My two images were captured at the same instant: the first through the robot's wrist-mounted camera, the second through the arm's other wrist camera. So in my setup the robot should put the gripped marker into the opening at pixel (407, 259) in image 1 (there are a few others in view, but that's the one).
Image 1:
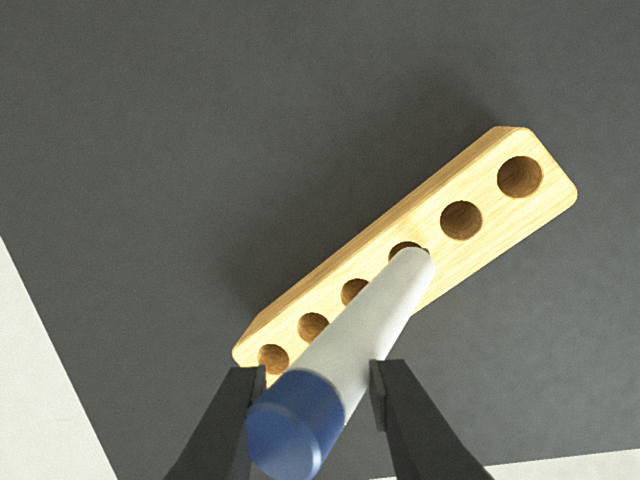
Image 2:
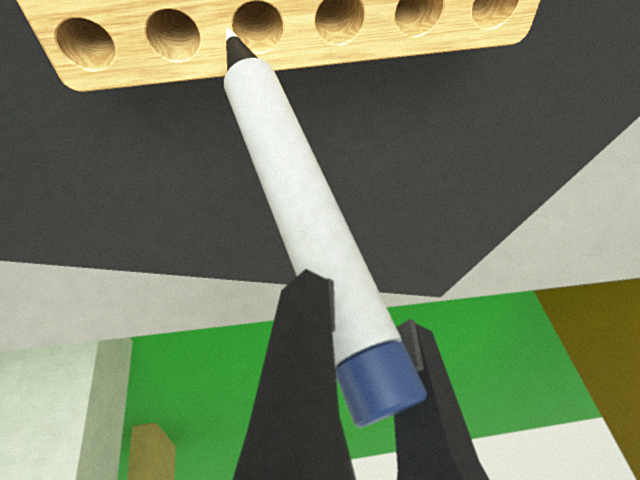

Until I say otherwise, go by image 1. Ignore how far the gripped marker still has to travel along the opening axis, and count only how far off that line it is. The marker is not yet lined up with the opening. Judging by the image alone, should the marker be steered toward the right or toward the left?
Toward the left

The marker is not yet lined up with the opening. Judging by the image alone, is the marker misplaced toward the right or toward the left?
Toward the right

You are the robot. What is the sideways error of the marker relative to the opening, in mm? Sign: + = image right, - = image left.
+10.1 mm

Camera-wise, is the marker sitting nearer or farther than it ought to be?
nearer

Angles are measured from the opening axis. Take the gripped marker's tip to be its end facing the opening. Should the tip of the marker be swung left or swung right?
It should be swung left.

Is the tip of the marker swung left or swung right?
It's swung right.
